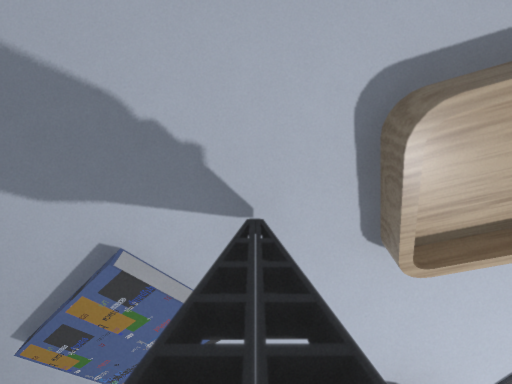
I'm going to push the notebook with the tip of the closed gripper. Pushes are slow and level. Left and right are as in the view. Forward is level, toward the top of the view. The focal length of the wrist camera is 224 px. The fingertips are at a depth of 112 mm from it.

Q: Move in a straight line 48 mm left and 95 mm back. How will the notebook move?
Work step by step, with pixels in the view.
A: The push goes from (255, 223) to (188, 327).
In the view, it goes mostly down.
The center of mass is at (123, 335).
The push's line passes right of the center of mass.
Pushing down, right of the center of mass, turns it clockwise.
Answer: It slides, and turns clockwise by about 15° (seen from above).
